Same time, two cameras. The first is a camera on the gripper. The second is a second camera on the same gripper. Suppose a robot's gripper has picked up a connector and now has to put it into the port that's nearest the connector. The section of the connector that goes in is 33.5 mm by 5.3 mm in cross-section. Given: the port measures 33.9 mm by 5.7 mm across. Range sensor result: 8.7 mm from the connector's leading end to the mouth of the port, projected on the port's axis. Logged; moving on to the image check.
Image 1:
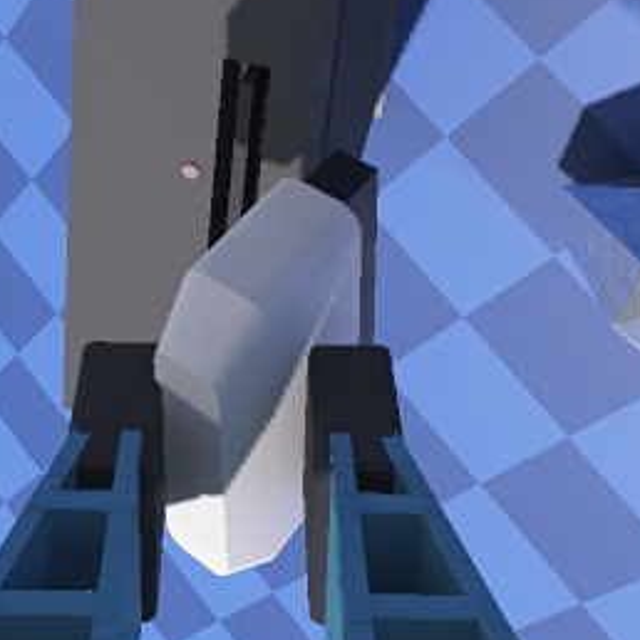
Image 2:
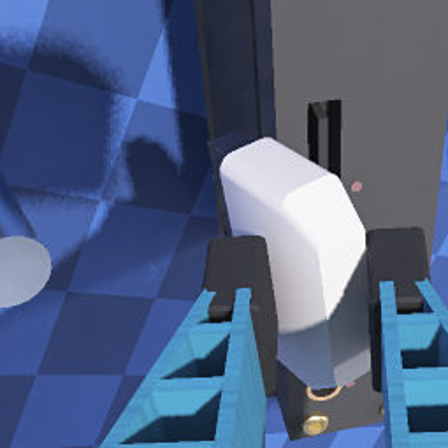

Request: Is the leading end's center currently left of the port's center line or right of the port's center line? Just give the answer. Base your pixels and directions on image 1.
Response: right
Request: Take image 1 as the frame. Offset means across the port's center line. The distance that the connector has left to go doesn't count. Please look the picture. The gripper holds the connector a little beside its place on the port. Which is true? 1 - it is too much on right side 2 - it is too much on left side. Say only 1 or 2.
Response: 1
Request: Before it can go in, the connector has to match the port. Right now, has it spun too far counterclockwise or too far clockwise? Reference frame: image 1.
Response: counterclockwise
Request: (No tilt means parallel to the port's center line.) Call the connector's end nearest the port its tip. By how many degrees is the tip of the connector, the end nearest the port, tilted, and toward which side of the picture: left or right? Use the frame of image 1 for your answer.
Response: 21° to the right
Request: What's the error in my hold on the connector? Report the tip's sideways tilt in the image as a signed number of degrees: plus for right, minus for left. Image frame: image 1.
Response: 21°
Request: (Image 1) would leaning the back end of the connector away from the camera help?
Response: no
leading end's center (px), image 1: (355, 275)
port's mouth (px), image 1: (235, 180)
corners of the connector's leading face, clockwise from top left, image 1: (336, 146), (379, 167), (373, 393), (334, 369)
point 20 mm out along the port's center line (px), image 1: (183, 304)
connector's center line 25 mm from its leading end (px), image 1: (212, 443)
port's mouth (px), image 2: (324, 190)
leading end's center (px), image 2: (240, 229)
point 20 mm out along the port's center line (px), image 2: (358, 260)
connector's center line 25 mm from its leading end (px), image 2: (335, 299)
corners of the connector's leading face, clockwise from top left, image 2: (206, 141), (236, 128), (269, 302), (243, 316)
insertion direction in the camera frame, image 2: [-0.26, -0.66, 0.71]
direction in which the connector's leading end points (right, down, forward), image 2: [-0.60, -0.47, 0.65]
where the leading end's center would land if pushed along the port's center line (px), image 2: (230, 199)
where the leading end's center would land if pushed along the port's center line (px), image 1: (369, 222)
